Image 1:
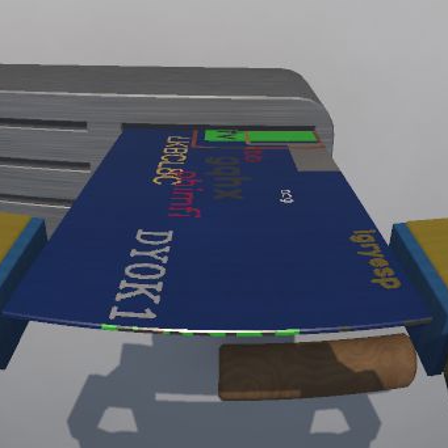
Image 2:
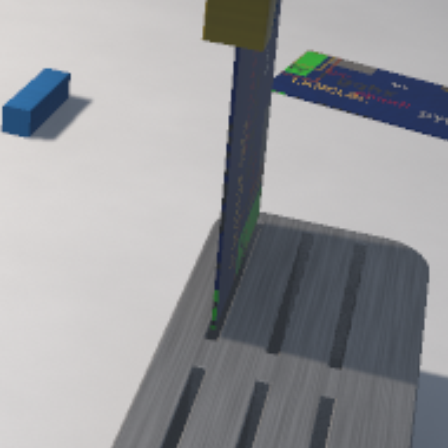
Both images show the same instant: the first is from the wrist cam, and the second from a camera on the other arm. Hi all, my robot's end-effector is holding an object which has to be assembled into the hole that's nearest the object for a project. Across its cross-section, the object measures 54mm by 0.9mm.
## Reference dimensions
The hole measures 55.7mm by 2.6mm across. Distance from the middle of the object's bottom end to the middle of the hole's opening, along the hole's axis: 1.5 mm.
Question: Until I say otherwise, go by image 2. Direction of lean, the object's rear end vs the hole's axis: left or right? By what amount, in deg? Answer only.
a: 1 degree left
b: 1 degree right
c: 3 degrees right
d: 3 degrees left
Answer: d

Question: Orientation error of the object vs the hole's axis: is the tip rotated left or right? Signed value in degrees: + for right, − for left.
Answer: 3
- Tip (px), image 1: (219, 131)
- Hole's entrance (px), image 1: (218, 130)
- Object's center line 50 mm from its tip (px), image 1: (218, 208)
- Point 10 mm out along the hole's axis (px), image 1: (217, 142)
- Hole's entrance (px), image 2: (236, 274)
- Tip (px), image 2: (237, 268)
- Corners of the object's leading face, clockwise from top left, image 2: (254, 218), (258, 219), (216, 326), (212, 325)
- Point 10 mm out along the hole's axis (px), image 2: (242, 236)
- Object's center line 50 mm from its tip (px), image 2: (256, 60)
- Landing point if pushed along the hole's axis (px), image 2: (236, 273)
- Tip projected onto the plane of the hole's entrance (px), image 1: (219, 130)

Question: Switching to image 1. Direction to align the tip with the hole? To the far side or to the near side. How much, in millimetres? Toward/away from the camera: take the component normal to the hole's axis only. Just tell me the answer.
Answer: Far side, 0.1 mm
